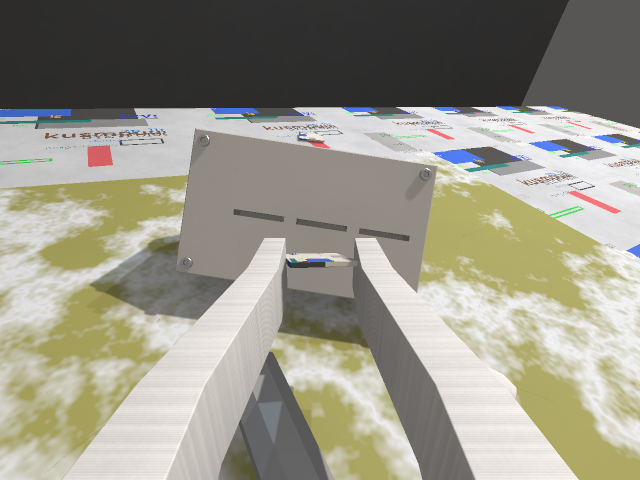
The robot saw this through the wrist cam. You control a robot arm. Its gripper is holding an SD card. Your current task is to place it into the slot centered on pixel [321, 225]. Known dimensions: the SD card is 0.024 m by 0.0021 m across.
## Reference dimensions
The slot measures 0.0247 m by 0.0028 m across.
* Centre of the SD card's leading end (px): [309, 255]
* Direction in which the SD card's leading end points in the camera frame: [-0.20, -0.05, 0.98]

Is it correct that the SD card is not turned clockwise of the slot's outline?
Yes

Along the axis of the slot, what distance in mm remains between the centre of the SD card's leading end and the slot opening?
Can't tell exactly when looking along the axis: probably 7 to 24 mm. A side view would settle it.
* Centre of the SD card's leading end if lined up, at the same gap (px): [321, 224]

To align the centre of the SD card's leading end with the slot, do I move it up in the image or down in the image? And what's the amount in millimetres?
Up, 13.8 mm

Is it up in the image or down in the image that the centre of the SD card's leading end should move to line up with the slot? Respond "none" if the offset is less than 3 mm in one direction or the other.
Up

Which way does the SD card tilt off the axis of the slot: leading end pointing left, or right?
Left

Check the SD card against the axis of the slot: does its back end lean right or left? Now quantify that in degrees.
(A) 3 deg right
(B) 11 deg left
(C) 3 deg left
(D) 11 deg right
D
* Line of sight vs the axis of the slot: 1 deg
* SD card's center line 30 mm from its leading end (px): [323, 263]
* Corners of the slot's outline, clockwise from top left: [296, 218], [347, 226], [346, 231], [295, 224]
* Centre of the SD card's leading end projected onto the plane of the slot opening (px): [310, 253]

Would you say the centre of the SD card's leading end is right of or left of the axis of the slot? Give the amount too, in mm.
Left, 5.4 mm

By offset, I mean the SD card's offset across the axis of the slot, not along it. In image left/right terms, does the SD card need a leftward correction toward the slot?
No
